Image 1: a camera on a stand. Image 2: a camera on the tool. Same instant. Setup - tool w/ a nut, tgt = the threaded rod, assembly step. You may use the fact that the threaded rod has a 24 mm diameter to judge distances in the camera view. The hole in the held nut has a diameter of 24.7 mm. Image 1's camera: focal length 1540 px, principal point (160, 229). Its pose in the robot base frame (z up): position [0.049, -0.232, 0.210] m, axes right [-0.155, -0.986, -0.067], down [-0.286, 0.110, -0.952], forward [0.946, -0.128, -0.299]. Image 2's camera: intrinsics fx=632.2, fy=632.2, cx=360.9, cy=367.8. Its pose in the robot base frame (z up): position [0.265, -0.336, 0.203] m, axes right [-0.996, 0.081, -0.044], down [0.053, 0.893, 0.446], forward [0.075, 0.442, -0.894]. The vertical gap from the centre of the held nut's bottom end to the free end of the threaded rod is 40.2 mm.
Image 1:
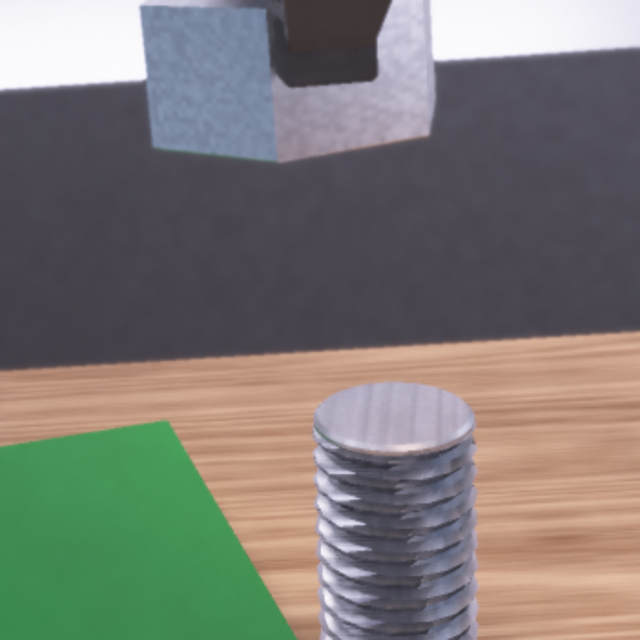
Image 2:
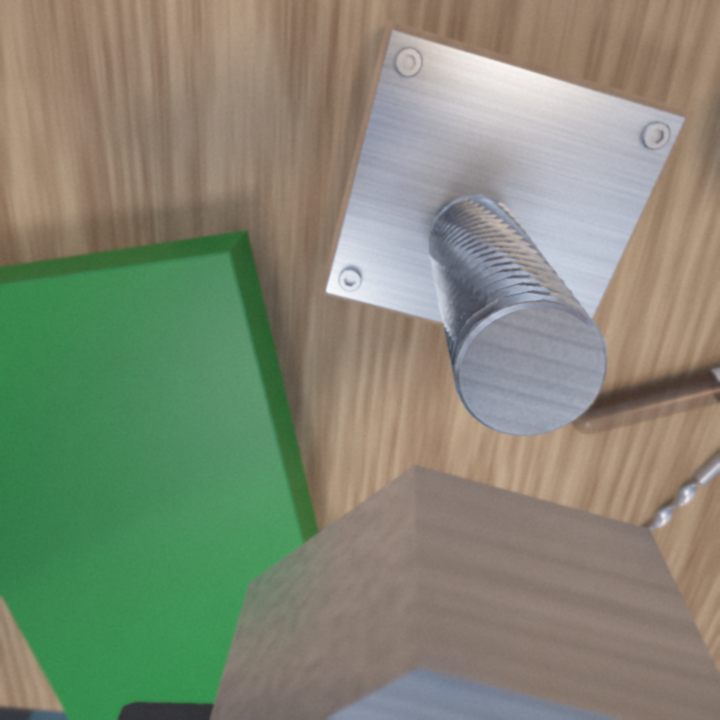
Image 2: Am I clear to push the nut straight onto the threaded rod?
Not yet. Shift the nut 16.4 mm right and 5.3 mm towards the camera. Then guide it straight on.
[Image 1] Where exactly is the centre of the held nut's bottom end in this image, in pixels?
(298, 124)
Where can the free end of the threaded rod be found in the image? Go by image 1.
(393, 412)
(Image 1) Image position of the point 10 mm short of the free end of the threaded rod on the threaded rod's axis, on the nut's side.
(391, 347)
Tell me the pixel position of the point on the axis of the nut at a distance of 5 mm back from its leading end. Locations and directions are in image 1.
(295, 90)
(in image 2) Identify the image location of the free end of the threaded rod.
(531, 374)
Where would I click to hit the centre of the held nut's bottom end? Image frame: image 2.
(458, 633)
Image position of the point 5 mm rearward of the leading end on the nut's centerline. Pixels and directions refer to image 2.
(462, 676)
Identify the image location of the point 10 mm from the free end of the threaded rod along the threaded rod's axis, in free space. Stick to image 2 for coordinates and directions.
(545, 407)
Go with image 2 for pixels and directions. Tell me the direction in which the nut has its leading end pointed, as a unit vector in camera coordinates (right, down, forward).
[0.07, -0.47, 0.88]
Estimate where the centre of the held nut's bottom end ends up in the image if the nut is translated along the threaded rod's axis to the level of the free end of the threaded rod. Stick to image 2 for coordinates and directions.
(435, 427)
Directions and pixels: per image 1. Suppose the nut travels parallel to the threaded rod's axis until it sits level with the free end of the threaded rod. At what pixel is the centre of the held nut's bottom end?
(308, 380)
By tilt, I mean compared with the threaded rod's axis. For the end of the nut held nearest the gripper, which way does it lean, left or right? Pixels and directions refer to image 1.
left
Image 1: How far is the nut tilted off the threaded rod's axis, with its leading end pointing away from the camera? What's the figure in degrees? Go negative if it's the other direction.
-1
